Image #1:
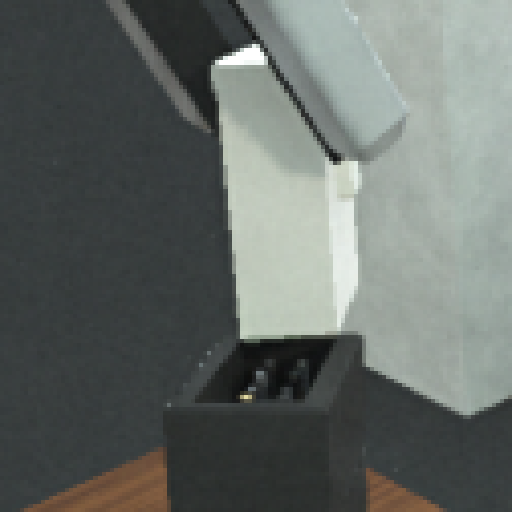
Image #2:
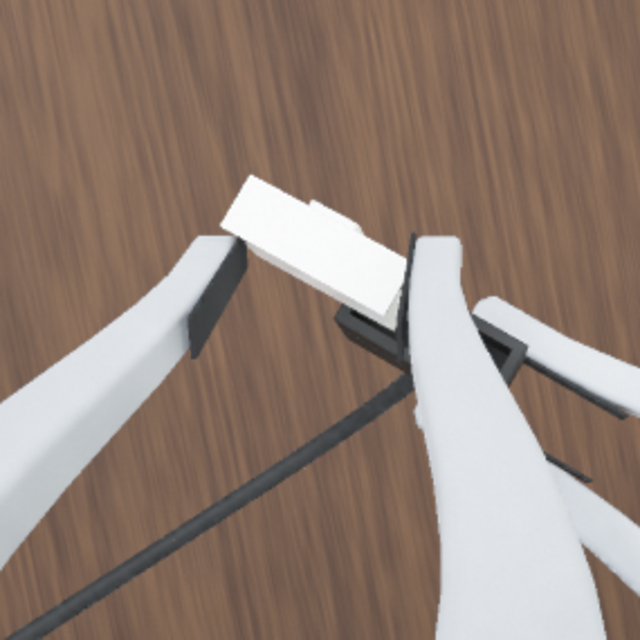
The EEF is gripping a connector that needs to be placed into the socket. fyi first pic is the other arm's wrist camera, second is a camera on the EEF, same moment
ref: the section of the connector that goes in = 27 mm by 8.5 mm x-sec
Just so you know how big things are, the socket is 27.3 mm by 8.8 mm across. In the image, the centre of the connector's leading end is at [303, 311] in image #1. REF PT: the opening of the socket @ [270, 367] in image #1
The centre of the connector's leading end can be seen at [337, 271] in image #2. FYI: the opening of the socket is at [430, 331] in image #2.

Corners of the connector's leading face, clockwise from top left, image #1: [273, 289], [358, 285], [338, 336], [240, 341]
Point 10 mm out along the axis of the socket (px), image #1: [265, 247]
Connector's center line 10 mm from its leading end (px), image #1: [294, 202]
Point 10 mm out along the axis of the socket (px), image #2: [428, 321]
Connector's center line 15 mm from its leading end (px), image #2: [324, 254]
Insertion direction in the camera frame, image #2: [0.03, 0.18, 0.98]
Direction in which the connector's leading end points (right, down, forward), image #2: [0.05, 0.14, 0.99]
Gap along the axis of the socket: 0.0014 m
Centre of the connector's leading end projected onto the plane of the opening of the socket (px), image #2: [338, 273]
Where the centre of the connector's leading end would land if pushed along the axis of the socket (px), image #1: [304, 326]

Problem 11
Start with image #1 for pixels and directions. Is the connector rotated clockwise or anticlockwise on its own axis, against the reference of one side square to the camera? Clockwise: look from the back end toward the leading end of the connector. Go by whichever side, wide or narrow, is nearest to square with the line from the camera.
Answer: Clockwise

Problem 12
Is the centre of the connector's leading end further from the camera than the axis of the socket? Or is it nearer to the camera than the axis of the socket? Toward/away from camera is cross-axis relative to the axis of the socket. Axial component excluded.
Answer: Further

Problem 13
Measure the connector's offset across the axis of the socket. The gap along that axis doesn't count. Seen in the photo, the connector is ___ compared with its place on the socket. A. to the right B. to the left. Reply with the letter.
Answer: A

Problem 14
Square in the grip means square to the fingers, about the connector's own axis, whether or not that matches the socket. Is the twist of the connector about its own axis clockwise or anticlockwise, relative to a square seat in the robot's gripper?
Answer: Clockwise

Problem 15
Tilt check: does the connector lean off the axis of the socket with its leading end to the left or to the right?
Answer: Right

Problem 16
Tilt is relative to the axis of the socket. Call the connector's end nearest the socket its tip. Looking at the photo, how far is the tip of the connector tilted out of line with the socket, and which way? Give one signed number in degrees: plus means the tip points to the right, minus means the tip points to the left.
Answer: 2°

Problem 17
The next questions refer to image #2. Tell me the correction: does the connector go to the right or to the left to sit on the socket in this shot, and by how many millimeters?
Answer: To the right, 15.9 millimeters

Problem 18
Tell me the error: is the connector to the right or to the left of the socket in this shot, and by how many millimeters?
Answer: To the left, 15.9 millimeters
